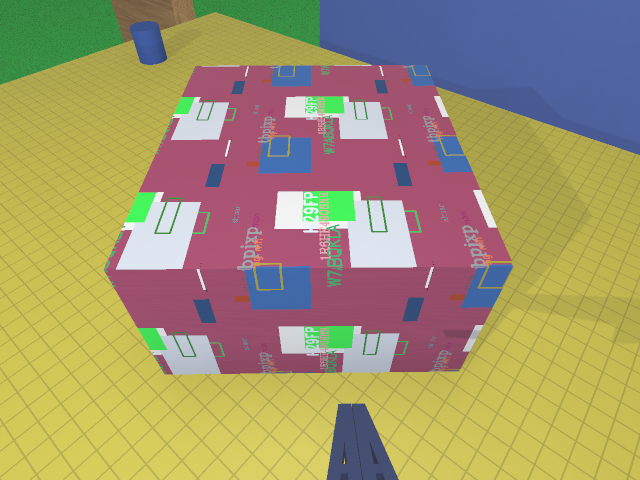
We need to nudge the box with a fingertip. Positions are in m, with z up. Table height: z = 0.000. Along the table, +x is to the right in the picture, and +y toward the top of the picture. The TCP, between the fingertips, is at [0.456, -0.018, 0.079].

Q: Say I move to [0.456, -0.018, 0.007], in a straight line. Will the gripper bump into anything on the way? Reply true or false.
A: false

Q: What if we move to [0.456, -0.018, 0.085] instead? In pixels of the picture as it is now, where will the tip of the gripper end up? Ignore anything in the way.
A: [352, 401]

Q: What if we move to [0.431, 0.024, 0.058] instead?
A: [281, 326]

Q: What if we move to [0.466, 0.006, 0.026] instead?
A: [364, 402]

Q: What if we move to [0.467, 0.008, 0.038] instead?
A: [368, 384]

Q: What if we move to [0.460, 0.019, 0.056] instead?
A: [352, 338]

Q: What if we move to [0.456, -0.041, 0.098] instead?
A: [361, 476]

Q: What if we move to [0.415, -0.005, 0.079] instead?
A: [221, 369]
